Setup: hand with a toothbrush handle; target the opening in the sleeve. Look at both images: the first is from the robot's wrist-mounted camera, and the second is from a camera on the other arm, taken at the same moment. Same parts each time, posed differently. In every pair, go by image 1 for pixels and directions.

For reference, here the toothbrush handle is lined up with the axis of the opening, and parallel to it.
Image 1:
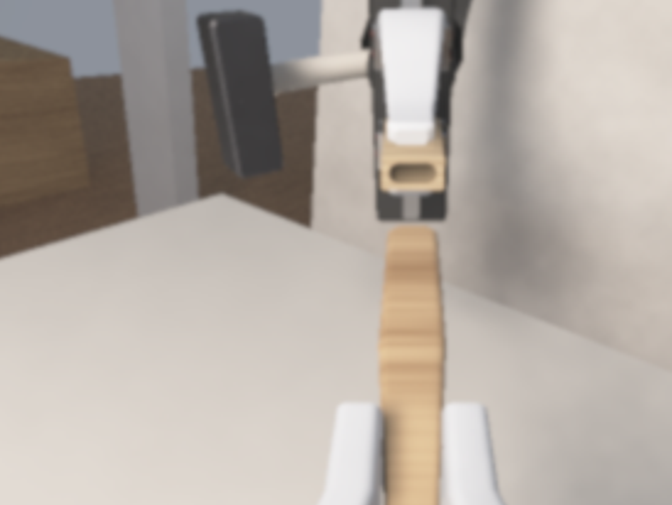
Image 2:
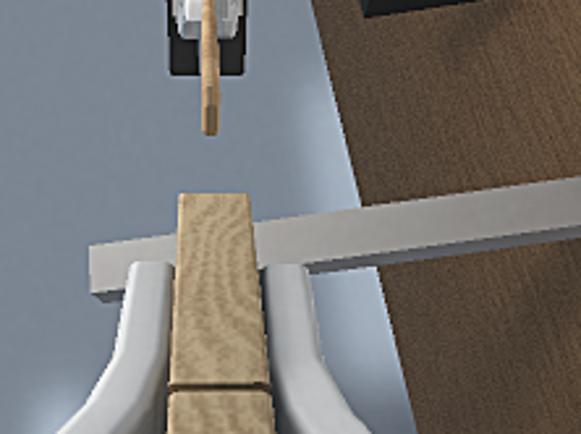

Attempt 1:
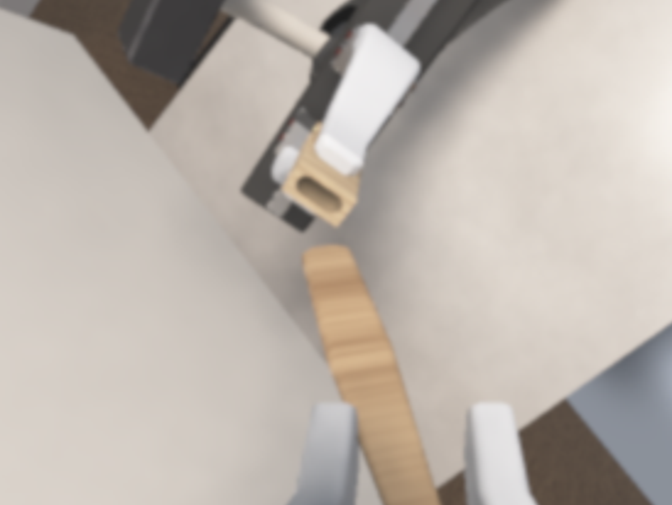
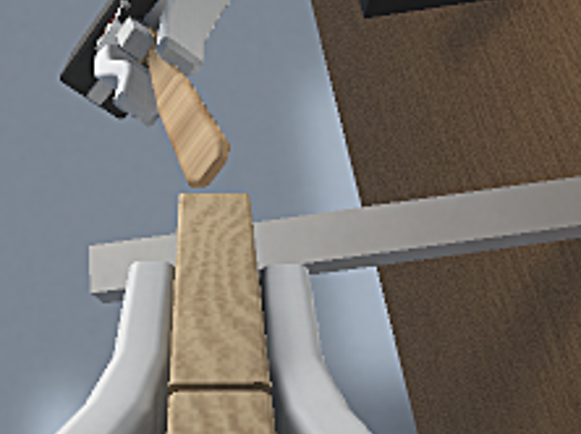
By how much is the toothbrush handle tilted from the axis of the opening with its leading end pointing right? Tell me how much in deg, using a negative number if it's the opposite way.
-13
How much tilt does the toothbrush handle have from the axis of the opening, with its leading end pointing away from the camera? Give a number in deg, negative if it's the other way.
8
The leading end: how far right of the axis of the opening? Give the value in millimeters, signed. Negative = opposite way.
5.7
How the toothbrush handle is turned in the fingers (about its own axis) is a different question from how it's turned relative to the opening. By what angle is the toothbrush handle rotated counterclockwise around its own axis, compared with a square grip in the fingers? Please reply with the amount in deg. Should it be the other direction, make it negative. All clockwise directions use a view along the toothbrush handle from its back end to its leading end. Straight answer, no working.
0
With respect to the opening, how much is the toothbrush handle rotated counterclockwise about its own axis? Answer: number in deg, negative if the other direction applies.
38
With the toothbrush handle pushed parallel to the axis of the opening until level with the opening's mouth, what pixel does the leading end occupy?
(335, 206)
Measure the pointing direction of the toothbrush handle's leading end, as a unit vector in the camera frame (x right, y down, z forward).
[-0.26, -0.49, 0.83]

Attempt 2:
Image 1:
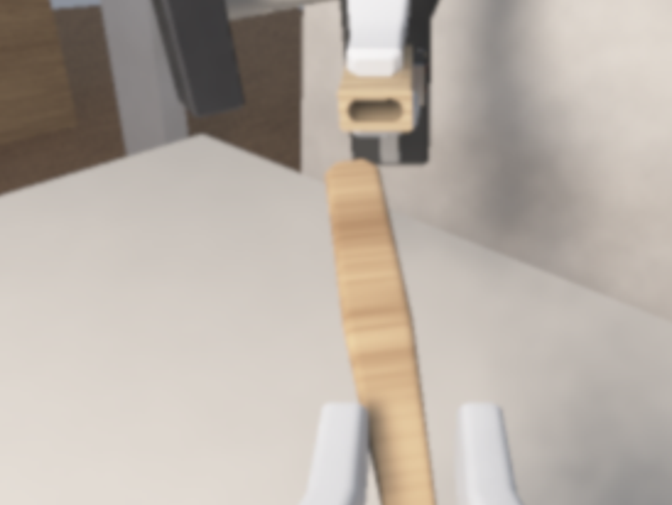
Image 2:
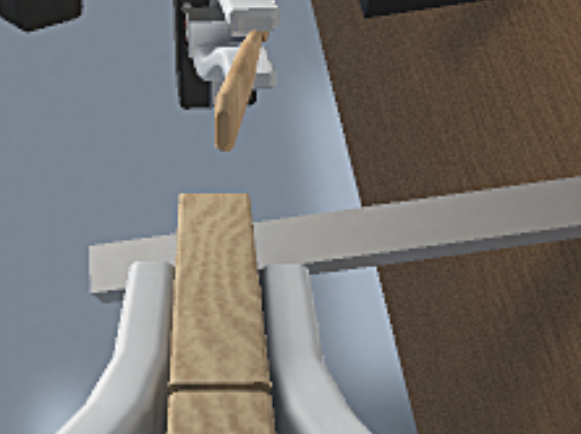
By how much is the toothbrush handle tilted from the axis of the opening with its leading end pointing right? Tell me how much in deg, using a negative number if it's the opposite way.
-11
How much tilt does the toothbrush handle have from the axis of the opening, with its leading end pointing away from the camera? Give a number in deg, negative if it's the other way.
-7
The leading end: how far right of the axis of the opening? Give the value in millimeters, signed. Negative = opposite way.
-4.1
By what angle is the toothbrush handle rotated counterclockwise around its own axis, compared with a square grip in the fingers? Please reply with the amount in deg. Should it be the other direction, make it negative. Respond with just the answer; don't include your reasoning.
-1
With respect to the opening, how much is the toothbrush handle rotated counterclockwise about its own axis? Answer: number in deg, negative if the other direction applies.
0
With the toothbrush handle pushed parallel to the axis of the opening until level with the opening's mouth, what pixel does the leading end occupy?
(359, 118)
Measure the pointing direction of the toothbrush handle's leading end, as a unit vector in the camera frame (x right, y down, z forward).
[-0.16, -0.75, 0.64]

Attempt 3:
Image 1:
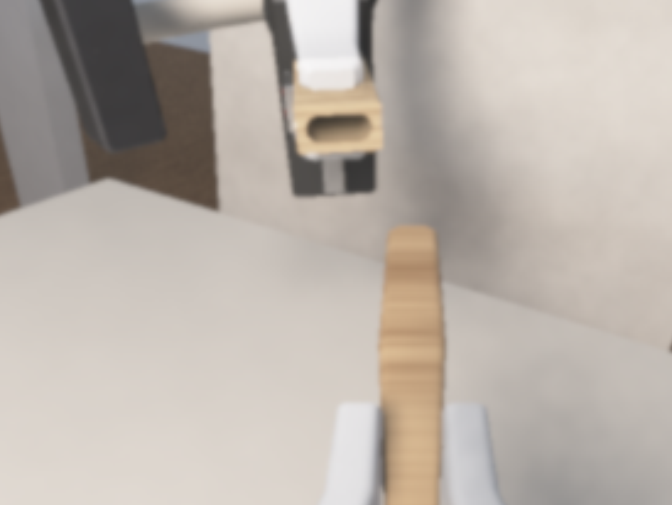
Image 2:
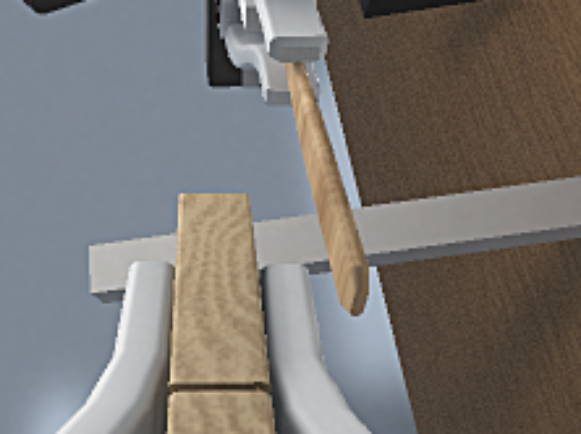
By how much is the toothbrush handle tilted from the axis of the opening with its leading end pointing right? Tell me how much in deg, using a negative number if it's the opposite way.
8
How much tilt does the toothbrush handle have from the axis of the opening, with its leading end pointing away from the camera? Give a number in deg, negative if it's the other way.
4
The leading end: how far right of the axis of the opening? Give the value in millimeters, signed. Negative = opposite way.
11.7
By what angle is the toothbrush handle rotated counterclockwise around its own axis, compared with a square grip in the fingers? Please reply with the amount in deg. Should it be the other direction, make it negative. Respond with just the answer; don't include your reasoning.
0
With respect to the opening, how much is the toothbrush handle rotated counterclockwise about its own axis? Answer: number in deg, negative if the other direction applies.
0
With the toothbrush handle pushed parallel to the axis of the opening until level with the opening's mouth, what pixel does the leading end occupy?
(411, 225)
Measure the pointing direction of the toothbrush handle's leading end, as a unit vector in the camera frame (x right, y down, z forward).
[0.01, -0.57, 0.82]

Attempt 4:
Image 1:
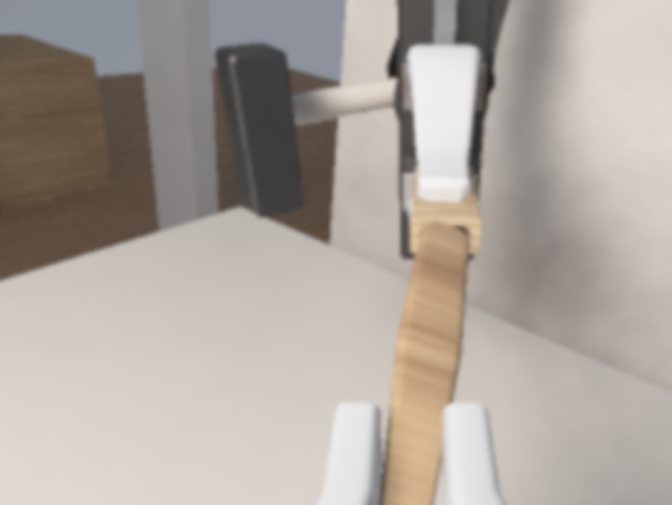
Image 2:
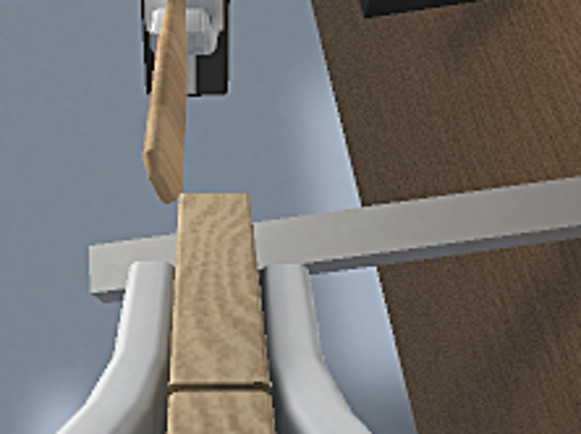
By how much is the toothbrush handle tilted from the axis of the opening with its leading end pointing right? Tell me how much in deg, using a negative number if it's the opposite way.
4
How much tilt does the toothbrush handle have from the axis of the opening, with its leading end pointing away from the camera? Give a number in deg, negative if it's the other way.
0
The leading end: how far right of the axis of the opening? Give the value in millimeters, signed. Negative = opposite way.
0.3
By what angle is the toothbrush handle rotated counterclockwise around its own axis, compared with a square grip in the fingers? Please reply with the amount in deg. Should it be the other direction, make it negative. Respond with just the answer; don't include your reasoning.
-20
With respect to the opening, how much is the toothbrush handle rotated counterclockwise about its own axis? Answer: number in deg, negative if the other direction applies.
-20
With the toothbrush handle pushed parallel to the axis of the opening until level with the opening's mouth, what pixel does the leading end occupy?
(445, 205)
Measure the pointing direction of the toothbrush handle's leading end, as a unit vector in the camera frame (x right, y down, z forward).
[0.12, -0.57, 0.81]

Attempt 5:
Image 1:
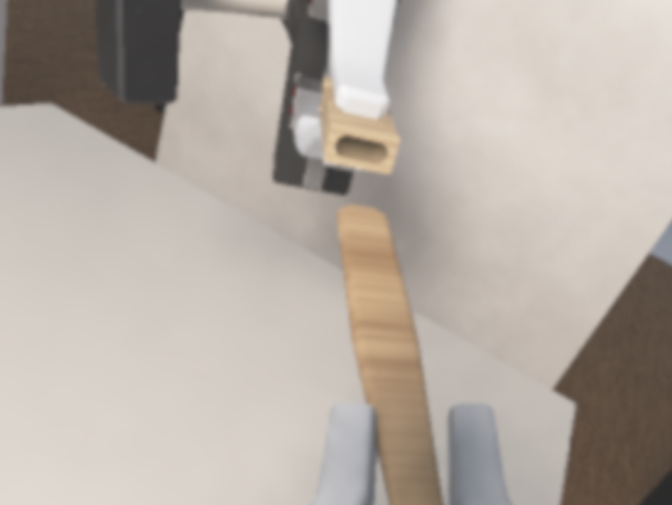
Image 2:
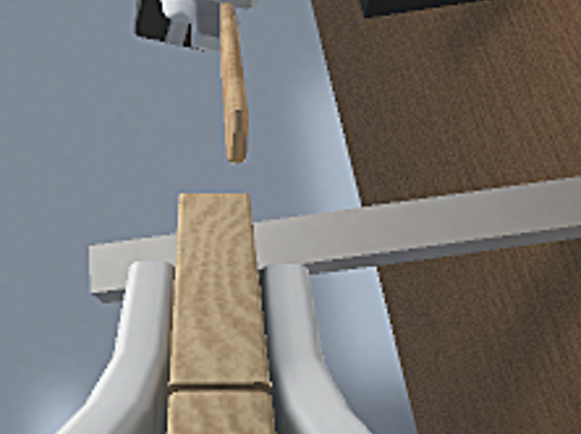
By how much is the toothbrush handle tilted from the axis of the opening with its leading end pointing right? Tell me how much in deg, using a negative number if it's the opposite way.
0
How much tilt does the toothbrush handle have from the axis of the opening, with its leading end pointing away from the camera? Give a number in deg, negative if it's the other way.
0
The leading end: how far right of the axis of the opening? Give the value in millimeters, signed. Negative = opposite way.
-3.6
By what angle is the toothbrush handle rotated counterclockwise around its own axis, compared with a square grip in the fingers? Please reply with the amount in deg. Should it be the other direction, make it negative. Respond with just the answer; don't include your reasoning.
-14
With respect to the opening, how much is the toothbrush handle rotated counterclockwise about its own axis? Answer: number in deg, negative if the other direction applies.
2
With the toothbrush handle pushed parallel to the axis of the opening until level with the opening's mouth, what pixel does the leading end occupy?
(352, 165)
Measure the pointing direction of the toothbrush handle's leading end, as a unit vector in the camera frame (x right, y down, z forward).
[-0.15, -0.62, 0.77]
